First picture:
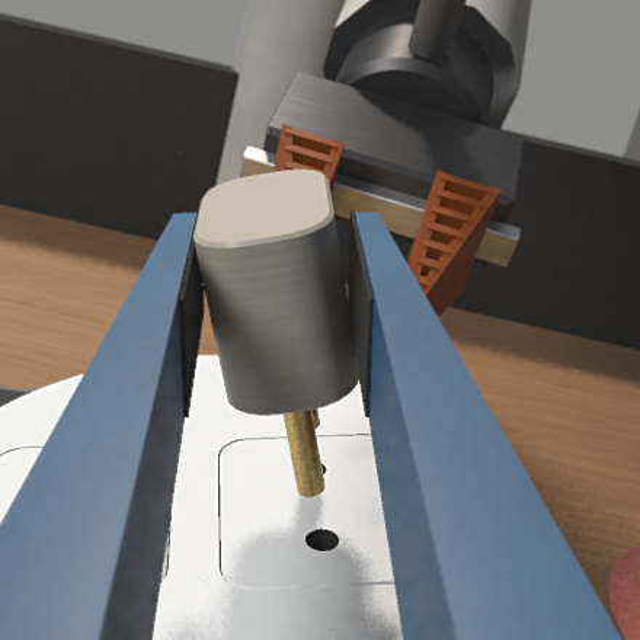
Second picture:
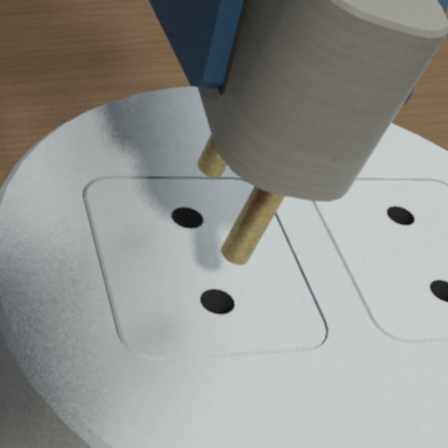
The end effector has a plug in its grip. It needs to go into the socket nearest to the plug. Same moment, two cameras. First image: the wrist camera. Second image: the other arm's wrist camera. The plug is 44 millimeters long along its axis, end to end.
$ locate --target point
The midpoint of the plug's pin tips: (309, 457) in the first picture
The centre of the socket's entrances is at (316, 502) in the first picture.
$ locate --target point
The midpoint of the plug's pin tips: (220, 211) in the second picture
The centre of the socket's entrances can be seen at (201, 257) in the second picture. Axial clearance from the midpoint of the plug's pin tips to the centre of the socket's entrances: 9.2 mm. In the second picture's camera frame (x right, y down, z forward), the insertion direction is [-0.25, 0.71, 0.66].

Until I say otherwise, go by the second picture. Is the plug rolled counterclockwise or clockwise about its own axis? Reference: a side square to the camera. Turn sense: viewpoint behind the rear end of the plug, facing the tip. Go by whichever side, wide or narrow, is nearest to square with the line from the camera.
counterclockwise
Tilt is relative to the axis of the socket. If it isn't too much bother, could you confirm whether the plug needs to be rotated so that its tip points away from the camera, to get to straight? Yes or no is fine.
Yes
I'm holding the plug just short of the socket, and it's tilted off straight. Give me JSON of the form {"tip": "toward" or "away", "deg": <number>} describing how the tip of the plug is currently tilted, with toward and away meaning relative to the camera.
{"tip": "toward", "deg": 2}
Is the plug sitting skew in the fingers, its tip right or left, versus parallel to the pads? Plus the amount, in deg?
left, 9°
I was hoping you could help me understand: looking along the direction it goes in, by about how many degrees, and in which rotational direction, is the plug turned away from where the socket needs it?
3° clockwise
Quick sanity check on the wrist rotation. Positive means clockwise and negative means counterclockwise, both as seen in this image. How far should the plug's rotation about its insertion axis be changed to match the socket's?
-3°
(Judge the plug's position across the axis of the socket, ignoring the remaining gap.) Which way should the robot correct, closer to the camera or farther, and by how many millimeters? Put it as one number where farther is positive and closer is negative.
-1.0 mm
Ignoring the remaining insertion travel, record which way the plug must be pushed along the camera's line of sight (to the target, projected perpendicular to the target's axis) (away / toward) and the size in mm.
Toward, 1.0 mm
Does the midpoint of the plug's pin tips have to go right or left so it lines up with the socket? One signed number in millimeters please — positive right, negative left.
-0.9
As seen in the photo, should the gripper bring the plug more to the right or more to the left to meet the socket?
It should bring it more to the left.
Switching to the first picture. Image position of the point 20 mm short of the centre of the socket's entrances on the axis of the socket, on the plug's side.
(317, 397)
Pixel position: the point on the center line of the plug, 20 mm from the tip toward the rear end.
(289, 347)
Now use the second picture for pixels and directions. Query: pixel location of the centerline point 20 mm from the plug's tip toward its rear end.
(275, 107)
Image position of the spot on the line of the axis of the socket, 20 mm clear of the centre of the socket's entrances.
(230, 156)
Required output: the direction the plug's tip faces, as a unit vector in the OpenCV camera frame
[-0.40, 0.68, 0.62]
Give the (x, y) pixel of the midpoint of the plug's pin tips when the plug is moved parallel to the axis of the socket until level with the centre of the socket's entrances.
(208, 255)
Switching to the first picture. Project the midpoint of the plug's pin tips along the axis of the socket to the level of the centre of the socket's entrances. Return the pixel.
(309, 505)
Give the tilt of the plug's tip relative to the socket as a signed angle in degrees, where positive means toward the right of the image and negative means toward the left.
+9°
